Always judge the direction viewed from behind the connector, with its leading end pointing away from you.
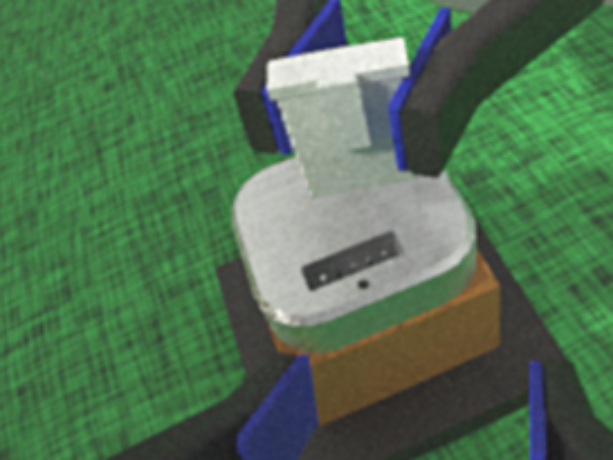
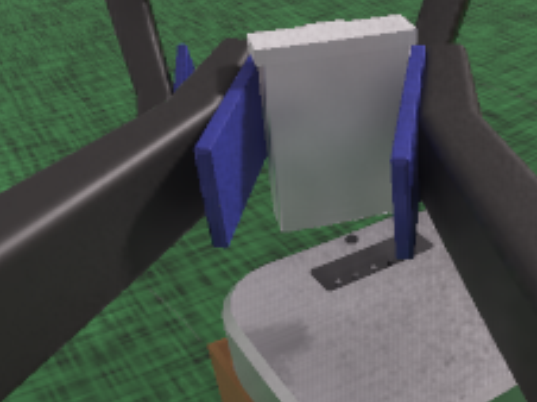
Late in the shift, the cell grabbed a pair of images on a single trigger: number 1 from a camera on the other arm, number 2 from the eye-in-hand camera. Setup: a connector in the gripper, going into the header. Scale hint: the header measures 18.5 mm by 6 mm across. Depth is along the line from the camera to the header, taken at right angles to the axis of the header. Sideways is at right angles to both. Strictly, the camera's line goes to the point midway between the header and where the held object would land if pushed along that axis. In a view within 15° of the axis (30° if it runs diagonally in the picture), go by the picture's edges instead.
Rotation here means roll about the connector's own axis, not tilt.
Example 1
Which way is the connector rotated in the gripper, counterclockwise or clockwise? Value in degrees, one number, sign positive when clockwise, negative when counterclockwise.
-24

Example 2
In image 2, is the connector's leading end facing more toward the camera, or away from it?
away

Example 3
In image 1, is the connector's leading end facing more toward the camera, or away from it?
away
